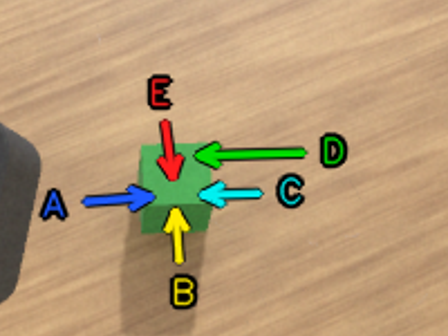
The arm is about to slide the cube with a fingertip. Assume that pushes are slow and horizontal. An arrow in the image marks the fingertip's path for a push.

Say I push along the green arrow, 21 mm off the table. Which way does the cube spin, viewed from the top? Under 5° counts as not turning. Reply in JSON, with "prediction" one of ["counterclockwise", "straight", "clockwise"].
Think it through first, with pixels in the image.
The push goes from (302, 152) to (199, 155).
In the image, it goes mostly left.
The center of mass is at (174, 188). Projected to the push's height, it's at (176, 179).
The push's line passes above the center of mass.
Pushing left, above the center of mass, turns it counterclockwise.
Answer: {"prediction": "counterclockwise"}
